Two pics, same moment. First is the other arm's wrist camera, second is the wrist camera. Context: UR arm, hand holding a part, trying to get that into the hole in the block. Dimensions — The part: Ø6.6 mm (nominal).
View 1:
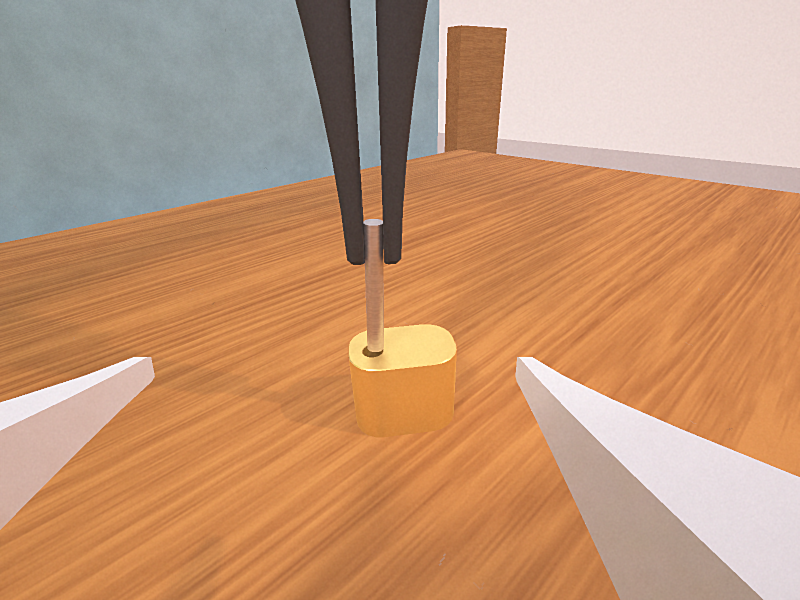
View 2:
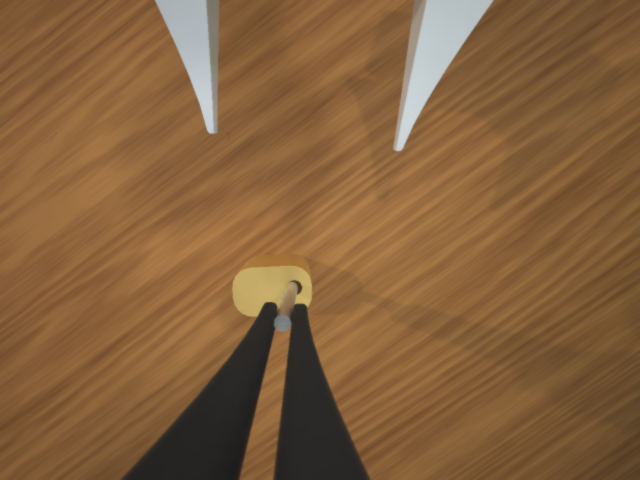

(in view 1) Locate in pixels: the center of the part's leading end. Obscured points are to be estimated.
(375, 346)
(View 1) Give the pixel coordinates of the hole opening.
(372, 350)
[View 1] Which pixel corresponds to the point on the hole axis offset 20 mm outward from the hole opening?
(369, 307)
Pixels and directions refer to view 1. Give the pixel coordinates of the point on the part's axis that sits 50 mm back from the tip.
(373, 226)
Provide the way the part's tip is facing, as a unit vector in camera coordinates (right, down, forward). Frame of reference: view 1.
[-0.02, 0.86, 0.51]
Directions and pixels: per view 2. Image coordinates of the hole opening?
(294, 287)
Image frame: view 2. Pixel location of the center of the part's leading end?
(291, 287)
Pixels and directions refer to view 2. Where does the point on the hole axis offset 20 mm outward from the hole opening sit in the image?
(293, 299)
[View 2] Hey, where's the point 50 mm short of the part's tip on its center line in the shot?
(282, 321)
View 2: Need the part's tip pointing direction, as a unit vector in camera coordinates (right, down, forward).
[0.00, -0.11, 0.99]
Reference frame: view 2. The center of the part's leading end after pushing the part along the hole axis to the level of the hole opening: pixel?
(291, 286)
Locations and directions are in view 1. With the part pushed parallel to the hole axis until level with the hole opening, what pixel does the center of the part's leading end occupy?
(376, 351)
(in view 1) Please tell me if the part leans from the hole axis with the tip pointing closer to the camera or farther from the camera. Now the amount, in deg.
farther, 1.3°
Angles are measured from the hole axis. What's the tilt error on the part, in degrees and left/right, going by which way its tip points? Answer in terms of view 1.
2.8° left
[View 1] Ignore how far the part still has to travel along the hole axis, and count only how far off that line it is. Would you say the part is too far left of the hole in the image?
No
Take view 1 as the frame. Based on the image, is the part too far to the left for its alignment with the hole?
No
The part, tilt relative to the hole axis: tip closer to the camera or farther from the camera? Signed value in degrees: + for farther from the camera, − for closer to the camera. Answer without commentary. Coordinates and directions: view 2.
1.1
